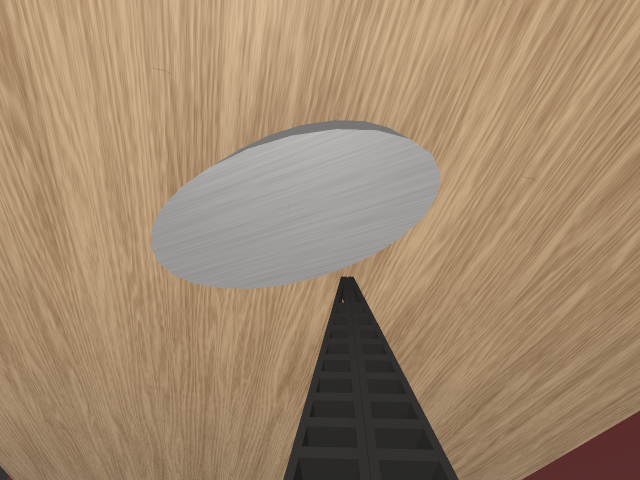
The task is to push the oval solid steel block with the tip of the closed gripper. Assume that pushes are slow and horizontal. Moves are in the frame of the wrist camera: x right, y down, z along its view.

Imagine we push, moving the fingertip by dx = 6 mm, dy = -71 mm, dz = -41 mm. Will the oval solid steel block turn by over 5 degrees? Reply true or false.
true
